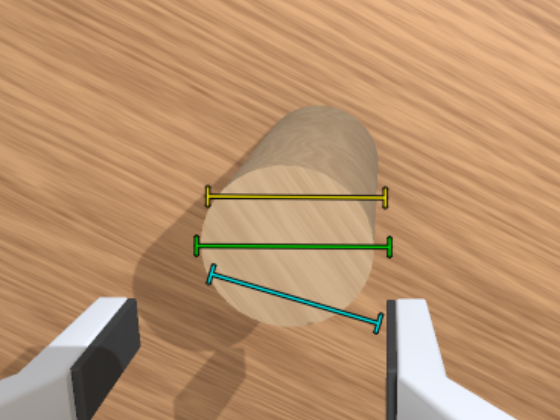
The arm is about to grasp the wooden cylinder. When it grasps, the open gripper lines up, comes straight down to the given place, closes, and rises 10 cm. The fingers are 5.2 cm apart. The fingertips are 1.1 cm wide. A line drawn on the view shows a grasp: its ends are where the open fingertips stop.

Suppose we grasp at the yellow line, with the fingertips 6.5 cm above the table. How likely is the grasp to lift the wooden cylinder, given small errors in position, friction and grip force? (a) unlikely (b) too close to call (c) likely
c
